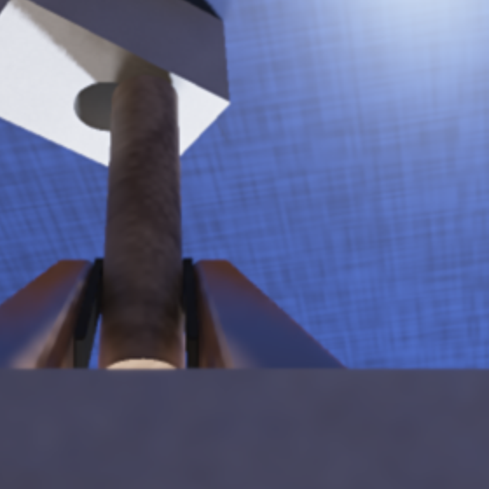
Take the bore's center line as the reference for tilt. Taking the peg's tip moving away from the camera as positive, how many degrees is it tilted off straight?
-2°
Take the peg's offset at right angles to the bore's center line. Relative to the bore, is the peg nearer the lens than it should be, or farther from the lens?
Nearer
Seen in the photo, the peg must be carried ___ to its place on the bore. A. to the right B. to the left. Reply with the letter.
B
